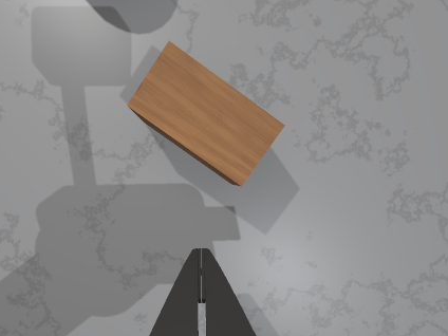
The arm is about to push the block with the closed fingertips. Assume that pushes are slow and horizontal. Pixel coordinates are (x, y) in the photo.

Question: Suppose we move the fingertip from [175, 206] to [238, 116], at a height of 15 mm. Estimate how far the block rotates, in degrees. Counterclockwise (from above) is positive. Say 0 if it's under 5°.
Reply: 48
